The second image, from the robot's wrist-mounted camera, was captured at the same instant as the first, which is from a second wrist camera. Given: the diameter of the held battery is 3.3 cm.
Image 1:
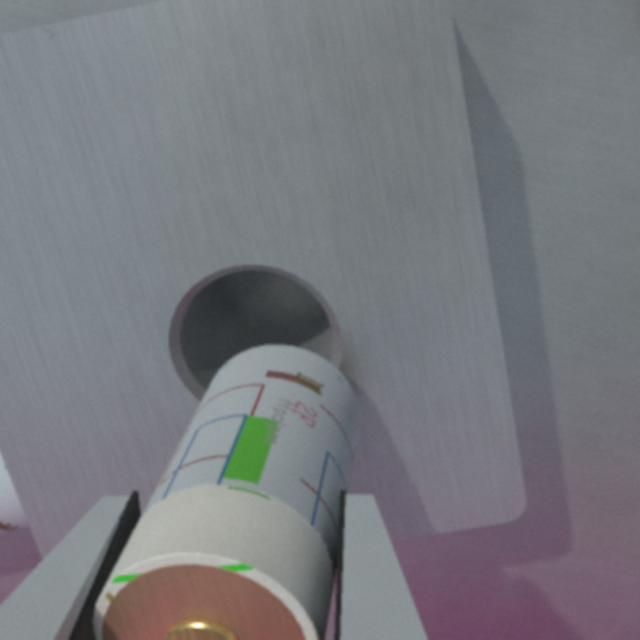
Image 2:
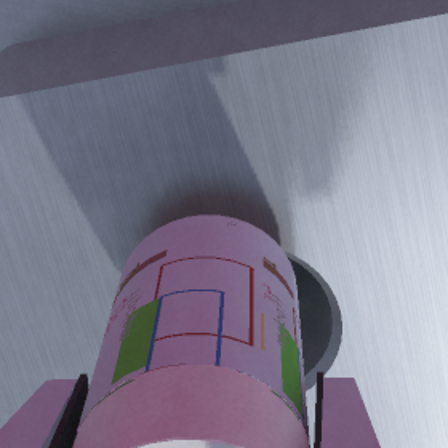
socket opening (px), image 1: (255, 345)
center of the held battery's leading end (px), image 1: (283, 413)
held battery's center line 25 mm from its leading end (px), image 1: (258, 488)
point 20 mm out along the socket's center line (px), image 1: (242, 392)
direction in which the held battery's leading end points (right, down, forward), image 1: [0.09, -0.33, 0.94]
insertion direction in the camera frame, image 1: [0.00, -0.32, 0.95]
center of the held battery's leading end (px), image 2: (208, 294)
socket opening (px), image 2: (248, 328)
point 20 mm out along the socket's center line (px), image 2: (237, 391)
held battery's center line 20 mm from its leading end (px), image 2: (202, 356)
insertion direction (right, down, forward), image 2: [0.00, -0.31, 0.95]
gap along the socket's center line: 7 mm
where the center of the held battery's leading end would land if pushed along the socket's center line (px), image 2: (214, 273)
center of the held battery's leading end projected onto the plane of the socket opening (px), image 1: (286, 395)
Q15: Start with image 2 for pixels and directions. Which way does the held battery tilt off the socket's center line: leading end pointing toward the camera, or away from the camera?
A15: away
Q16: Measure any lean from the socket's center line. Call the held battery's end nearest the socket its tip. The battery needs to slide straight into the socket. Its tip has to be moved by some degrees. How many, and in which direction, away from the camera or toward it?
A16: 1.9 degrees, toward the camera.
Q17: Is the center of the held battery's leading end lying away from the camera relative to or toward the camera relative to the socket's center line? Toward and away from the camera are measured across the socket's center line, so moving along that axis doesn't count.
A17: toward
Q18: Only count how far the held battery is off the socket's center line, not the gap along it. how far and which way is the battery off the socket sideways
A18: 9 mm left
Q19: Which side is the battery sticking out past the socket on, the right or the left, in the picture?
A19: left
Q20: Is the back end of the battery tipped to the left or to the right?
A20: right
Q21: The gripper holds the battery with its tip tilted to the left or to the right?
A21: The tip is tilted to the left.
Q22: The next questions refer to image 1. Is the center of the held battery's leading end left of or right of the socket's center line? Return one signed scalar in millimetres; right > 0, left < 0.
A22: 9
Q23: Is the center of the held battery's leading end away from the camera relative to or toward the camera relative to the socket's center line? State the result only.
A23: away
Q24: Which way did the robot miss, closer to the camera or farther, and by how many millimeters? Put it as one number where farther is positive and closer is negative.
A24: +10 mm
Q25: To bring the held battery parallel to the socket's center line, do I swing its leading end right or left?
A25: left
